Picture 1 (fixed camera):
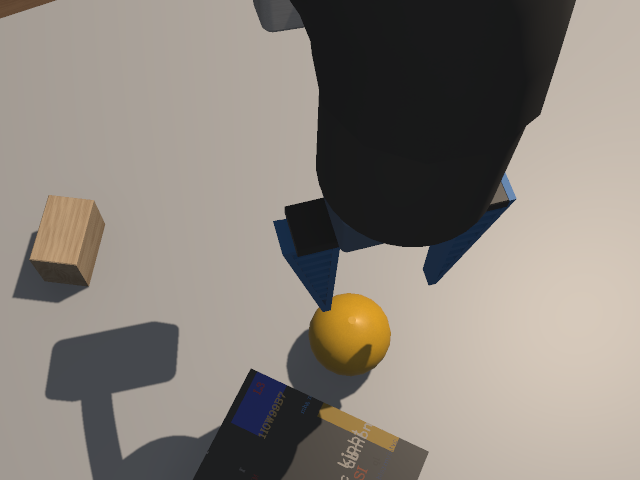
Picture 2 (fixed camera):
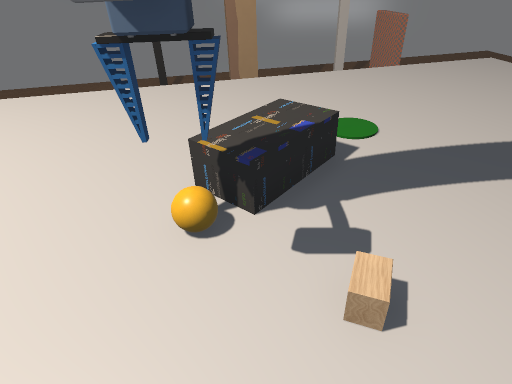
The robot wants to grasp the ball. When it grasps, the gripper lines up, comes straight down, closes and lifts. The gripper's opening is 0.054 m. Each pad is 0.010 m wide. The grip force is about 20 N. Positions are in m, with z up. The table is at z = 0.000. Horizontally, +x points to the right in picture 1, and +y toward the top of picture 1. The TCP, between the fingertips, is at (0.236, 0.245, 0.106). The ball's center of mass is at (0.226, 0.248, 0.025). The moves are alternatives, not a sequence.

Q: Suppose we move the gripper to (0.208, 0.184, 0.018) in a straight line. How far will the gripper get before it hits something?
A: About 0.055 m

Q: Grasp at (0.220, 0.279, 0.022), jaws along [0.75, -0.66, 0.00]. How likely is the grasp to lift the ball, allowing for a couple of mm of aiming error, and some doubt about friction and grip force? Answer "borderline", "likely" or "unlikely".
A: unlikely

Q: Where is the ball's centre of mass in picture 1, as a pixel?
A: (349, 334)

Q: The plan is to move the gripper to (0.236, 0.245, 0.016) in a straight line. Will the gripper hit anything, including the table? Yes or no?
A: Yes
